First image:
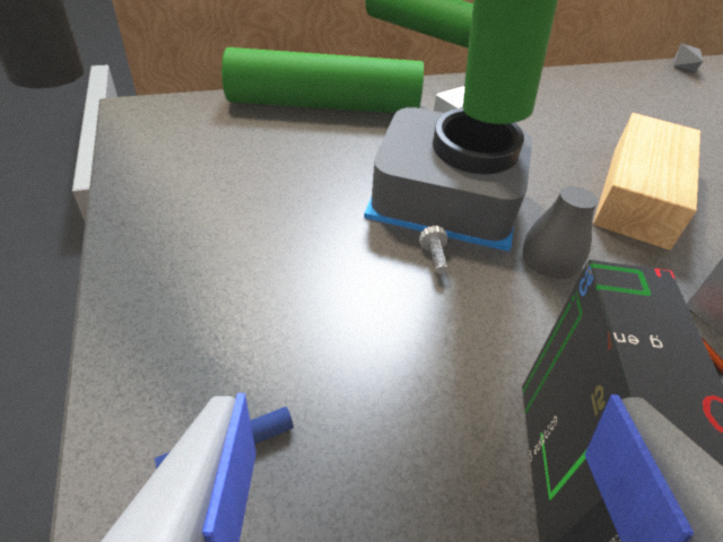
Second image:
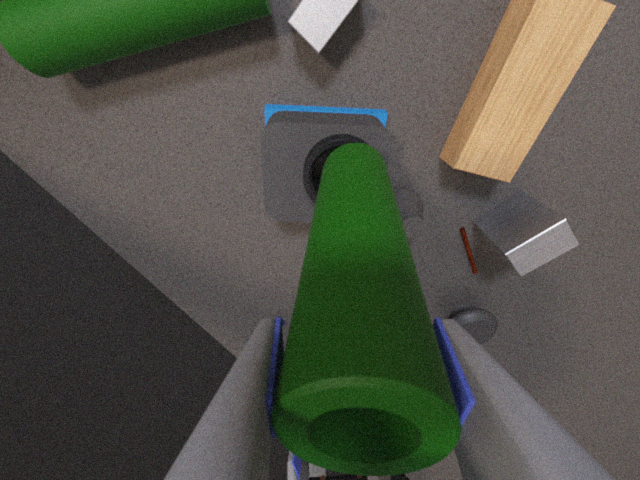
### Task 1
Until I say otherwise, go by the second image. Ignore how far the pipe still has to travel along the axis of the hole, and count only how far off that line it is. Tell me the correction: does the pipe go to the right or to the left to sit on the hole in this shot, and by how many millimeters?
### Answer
To the left, 8 millimeters
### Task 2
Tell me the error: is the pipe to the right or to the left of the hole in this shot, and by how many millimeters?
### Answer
To the right, 8 millimeters
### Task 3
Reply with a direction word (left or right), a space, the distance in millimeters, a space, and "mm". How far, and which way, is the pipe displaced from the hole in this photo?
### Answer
right 8 mm
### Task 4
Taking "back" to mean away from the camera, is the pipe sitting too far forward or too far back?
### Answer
too far forward
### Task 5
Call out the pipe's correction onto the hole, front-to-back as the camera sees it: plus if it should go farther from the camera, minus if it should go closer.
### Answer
+5 mm
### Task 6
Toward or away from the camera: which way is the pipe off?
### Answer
Toward the camera
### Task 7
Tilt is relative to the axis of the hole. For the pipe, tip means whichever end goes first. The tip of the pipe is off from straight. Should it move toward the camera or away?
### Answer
toward
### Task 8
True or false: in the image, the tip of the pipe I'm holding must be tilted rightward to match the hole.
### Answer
False
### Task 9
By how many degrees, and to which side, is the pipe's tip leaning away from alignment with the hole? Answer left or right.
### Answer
5 degrees, right
